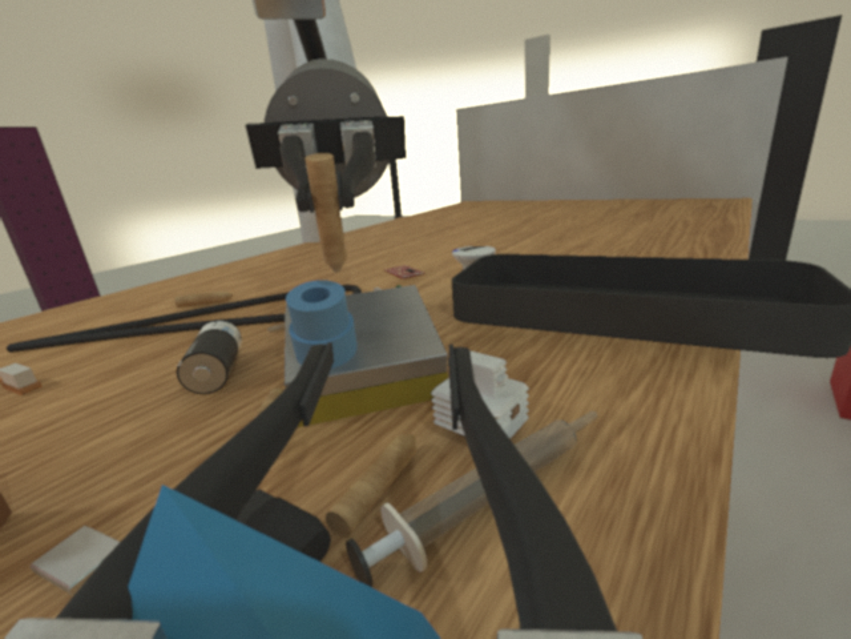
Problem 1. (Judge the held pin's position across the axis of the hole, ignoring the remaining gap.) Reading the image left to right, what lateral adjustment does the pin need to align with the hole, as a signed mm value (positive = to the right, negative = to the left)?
-11.1 mm

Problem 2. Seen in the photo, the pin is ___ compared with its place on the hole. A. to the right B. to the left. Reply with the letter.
A

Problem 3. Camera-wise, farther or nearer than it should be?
Farther

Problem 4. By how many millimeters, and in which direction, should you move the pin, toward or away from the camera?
4.7 mm toward the camera

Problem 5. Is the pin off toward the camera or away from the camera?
away from the camera
